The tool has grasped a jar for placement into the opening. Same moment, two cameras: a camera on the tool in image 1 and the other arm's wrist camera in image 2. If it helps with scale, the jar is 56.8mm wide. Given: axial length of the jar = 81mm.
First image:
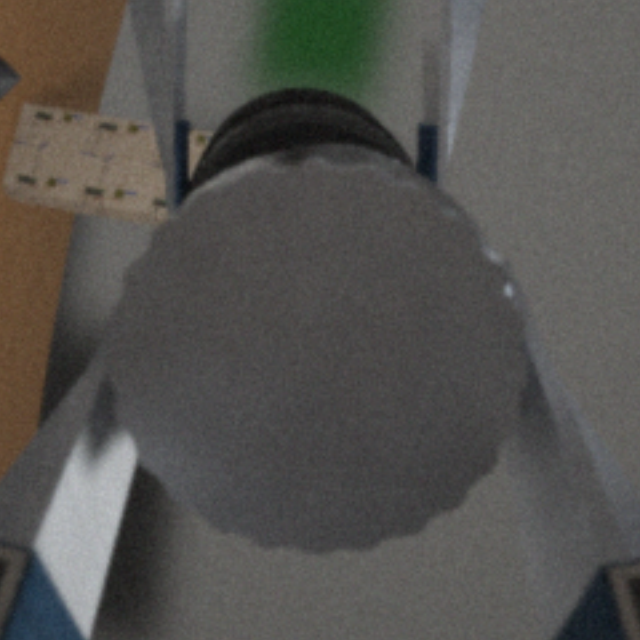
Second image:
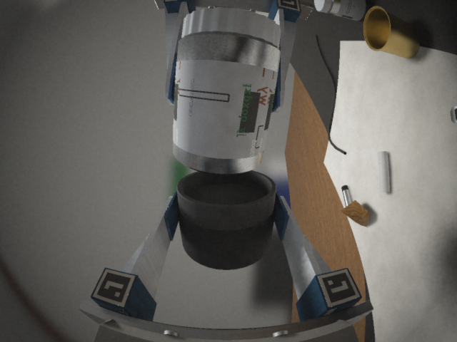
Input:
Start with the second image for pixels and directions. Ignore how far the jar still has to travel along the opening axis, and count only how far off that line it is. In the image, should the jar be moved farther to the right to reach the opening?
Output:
Yes

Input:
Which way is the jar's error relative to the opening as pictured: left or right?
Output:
Left

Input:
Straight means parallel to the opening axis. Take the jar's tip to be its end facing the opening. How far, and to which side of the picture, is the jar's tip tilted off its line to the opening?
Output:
6° to the left

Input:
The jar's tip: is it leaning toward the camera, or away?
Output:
away
